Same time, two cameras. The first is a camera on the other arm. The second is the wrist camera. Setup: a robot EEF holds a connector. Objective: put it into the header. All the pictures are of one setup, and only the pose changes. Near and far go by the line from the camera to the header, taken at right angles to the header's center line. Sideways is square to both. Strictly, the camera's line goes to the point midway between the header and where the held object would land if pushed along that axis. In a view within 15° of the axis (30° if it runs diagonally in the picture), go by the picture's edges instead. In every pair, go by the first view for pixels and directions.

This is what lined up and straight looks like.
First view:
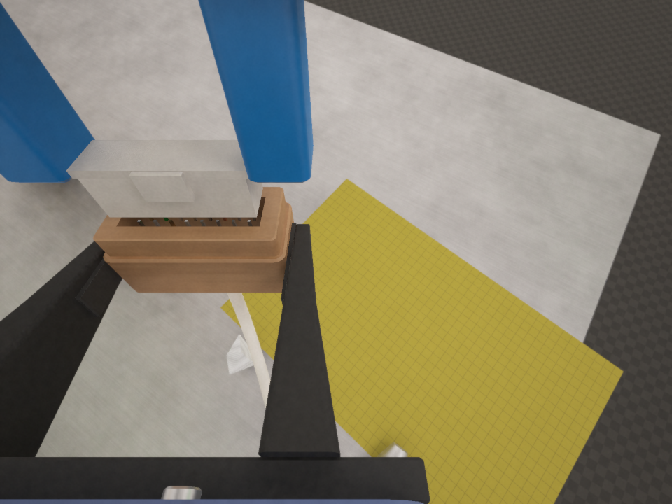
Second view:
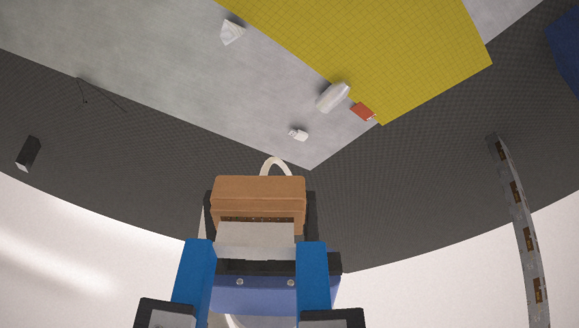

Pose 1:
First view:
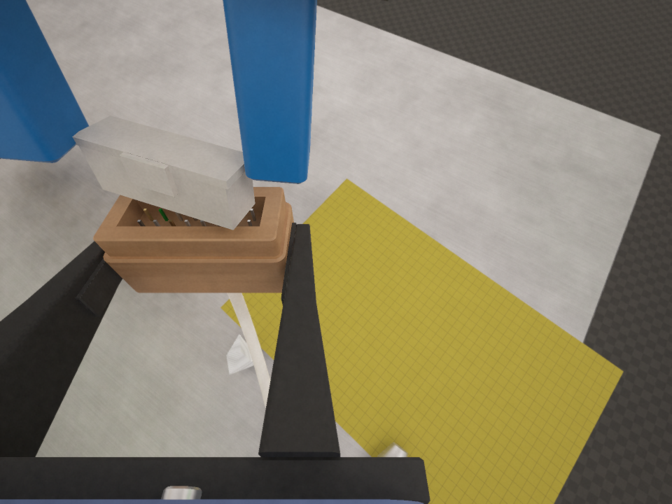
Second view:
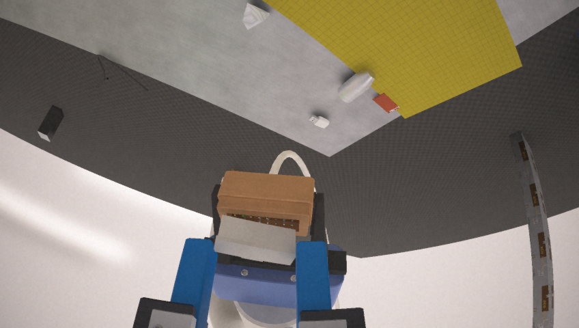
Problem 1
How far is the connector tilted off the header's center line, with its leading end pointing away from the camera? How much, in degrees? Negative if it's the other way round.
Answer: 0

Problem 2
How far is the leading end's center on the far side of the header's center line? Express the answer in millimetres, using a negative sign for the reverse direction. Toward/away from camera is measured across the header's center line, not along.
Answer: +1.8

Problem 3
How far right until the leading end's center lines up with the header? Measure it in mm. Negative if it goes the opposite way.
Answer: +1.4
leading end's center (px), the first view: [180, 197]
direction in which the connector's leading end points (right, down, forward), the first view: [-0.11, 0.67, 0.74]
